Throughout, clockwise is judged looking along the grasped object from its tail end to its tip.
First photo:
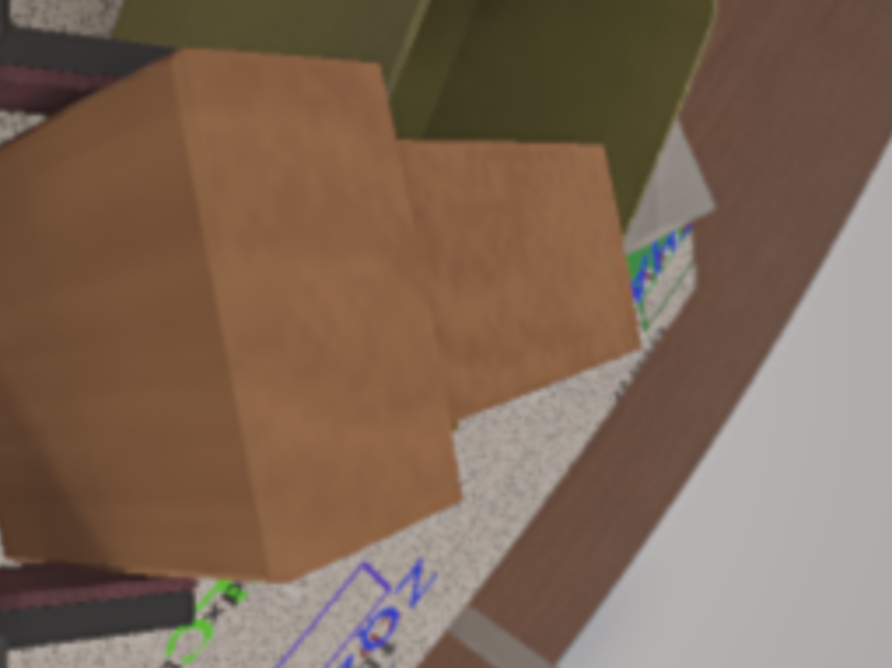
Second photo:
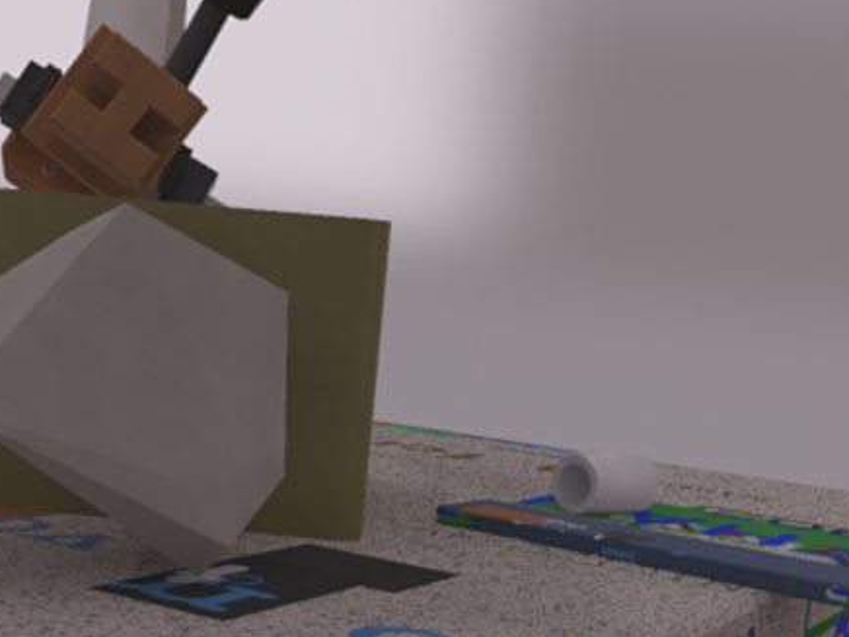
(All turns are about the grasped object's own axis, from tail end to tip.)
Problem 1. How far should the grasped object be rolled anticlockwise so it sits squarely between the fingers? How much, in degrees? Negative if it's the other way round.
-6.6
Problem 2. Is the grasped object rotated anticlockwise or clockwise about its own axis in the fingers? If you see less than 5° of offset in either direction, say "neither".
Anticlockwise
